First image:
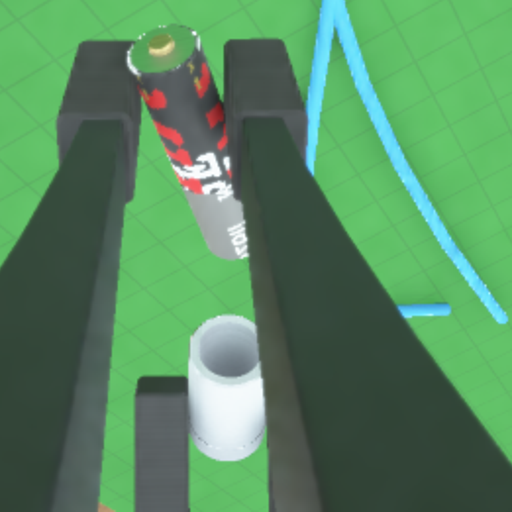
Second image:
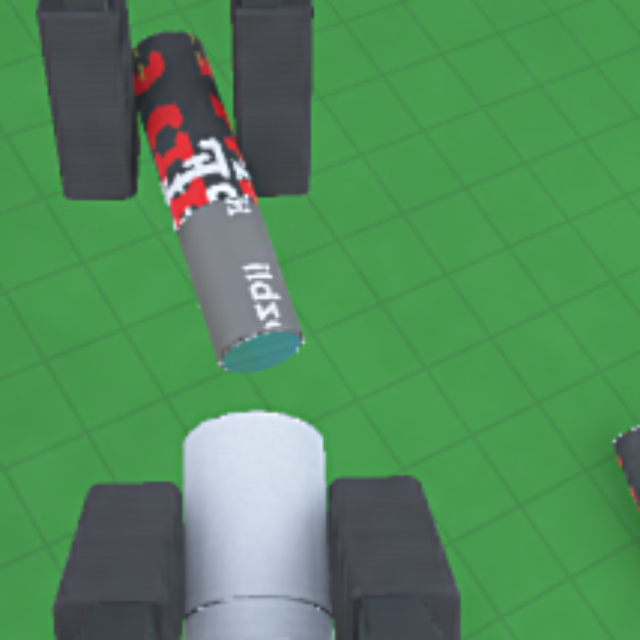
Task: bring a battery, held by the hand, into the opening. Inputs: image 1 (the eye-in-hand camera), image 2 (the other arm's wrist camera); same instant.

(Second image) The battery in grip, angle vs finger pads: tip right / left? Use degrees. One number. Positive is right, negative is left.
15

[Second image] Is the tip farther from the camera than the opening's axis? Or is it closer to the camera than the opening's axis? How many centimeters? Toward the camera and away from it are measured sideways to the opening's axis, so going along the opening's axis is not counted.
1.05 cm farther

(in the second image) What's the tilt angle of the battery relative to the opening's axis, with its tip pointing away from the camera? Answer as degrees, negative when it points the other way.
5

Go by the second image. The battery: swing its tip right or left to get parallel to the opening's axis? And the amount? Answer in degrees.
15° left

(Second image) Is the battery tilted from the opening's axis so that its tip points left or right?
Right

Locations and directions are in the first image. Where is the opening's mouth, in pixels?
[229, 349]

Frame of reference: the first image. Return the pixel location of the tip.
[236, 234]

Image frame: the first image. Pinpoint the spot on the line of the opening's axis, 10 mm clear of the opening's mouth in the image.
[231, 313]

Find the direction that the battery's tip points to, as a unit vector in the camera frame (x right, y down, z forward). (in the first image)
[0.26, 0.72, 0.64]

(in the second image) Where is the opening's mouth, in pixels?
[253, 443]

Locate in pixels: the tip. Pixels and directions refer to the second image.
[261, 352]

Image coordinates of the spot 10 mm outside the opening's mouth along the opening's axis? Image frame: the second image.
[251, 360]

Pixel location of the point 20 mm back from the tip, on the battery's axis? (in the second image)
[214, 211]

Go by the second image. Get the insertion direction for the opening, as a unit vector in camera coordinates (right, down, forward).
[0.03, 0.89, -0.45]

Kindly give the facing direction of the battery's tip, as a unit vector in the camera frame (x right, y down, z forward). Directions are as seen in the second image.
[0.29, 0.89, -0.35]

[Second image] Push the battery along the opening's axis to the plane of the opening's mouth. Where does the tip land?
[265, 486]

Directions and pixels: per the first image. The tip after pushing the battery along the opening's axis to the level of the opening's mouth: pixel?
[233, 298]

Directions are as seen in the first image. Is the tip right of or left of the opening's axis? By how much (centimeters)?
0.03 cm right
